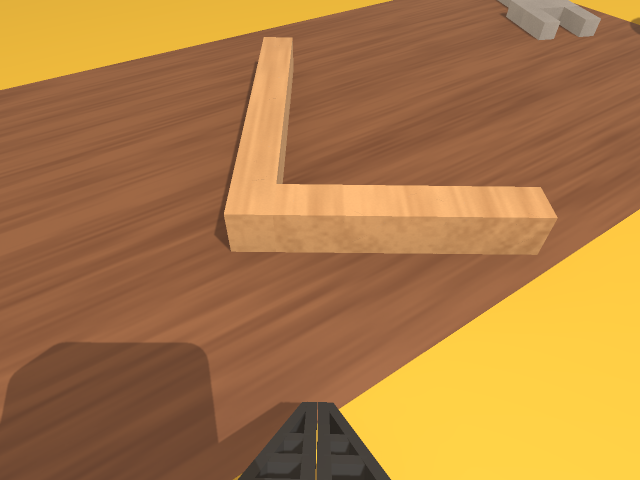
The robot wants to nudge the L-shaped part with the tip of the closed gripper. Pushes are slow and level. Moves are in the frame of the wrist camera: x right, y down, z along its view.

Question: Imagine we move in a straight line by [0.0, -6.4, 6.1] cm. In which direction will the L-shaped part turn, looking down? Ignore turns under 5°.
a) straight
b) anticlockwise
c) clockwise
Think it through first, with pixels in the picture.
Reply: The push goes from [317, 413] to [317, 195].
In the picture, it goes mostly up.
The center of mass is at [315, 153]. Projected to the push's height, it's at [315, 144].
The push's line passes through the center of mass.
Pushing up, through the center of mass, slides it with almost no turn.
Answer: a

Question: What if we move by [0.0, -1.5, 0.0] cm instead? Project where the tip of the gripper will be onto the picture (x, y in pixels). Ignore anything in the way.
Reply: [316, 358]

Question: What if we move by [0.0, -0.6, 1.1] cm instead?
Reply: [317, 376]
